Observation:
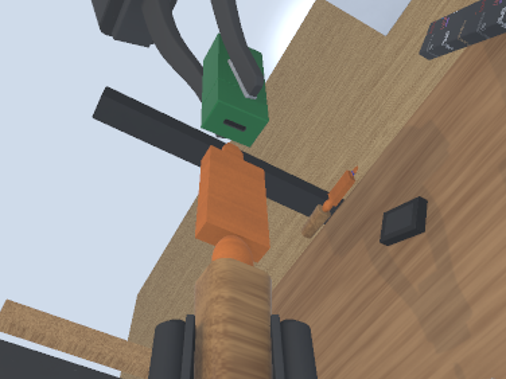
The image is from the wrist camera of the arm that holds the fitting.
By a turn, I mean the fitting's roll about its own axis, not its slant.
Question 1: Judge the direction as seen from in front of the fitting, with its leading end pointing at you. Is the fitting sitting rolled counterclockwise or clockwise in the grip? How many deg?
counterclockwise, 29°

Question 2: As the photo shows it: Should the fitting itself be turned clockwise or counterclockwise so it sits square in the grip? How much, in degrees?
counterclockwise, 29°

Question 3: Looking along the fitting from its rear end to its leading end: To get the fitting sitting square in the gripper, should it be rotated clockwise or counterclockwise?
counterclockwise

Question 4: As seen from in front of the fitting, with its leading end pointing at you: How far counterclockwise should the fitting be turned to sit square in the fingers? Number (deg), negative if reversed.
-29
